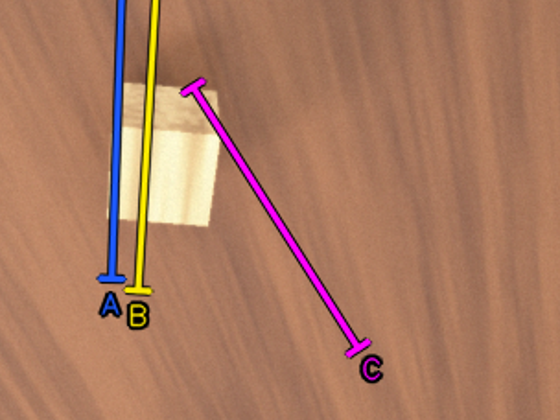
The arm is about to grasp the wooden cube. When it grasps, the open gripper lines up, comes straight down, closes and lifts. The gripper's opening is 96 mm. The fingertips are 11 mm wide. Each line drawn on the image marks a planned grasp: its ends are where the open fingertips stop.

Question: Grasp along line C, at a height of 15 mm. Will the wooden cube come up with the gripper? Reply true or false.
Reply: false
